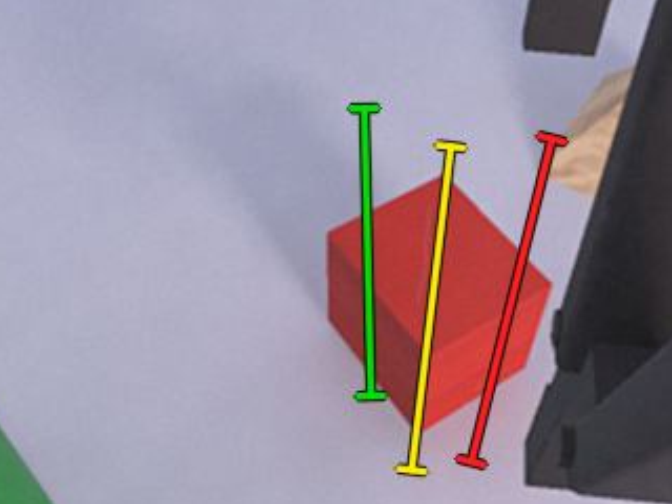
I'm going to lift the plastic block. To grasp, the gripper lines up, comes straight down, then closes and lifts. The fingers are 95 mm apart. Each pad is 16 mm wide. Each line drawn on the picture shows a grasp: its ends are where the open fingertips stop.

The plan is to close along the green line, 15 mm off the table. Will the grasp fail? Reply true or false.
true
